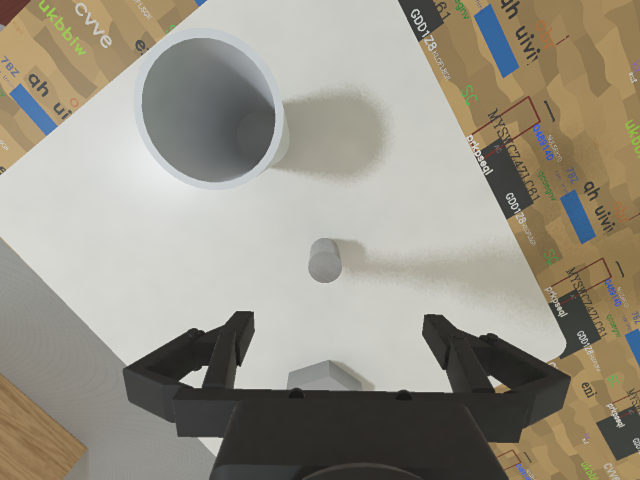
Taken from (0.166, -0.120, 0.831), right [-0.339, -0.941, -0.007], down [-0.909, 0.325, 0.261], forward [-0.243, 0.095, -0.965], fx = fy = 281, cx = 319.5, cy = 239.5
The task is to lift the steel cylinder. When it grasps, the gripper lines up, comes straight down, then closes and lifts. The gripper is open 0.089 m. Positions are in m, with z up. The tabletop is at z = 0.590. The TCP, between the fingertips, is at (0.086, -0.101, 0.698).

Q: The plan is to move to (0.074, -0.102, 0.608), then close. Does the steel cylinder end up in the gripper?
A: No.

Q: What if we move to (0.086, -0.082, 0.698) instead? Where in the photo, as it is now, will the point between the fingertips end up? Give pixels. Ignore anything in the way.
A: (303, 333)

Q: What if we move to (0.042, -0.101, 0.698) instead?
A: (363, 388)

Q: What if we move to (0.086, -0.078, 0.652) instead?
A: (302, 296)

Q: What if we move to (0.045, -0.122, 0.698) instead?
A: (397, 373)
